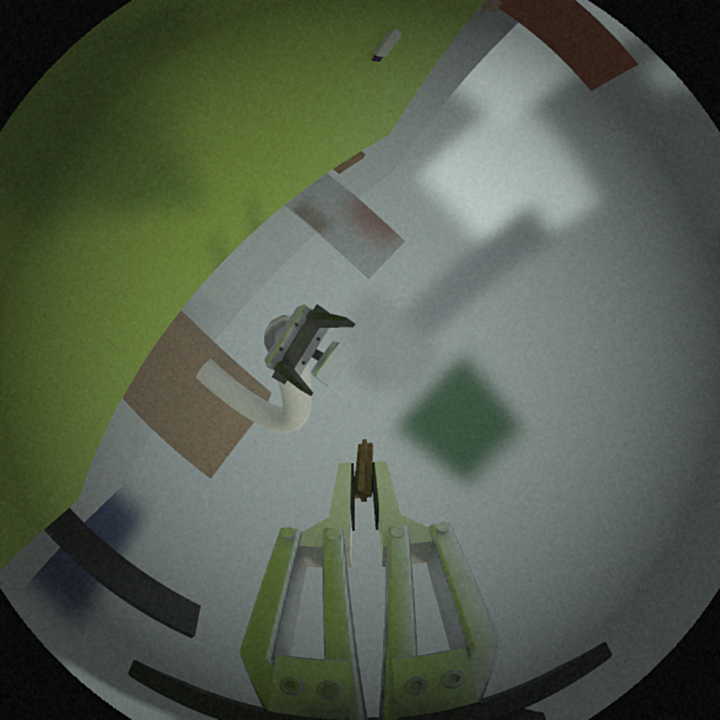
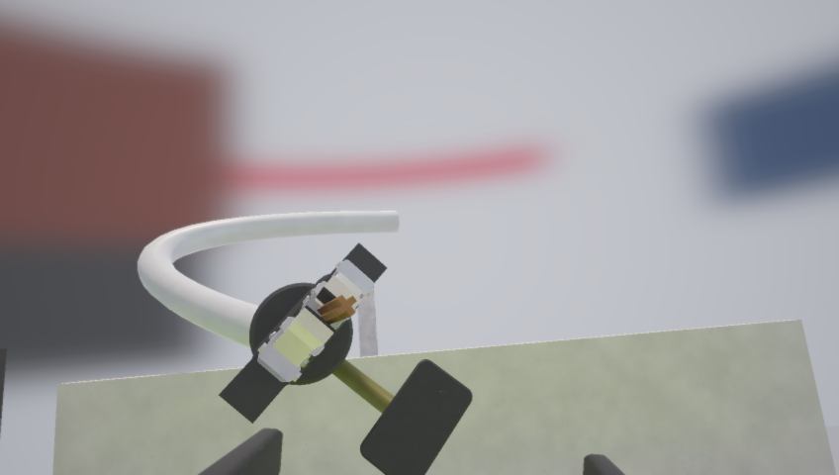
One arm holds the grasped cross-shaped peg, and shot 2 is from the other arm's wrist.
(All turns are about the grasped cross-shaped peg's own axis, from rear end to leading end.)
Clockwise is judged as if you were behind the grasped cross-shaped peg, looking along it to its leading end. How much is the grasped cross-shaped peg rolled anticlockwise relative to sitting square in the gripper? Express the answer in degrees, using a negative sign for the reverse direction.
9

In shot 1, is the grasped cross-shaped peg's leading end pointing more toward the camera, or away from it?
away

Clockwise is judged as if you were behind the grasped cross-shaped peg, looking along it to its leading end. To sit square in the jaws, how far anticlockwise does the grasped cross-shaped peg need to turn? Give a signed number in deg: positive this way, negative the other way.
-9
